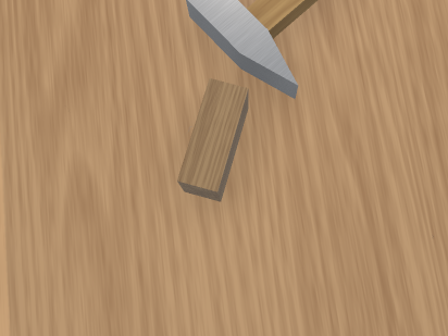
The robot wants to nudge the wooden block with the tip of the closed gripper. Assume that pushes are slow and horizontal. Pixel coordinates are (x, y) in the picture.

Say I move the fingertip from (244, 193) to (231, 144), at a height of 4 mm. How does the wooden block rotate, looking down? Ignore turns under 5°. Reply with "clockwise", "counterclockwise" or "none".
counterclockwise
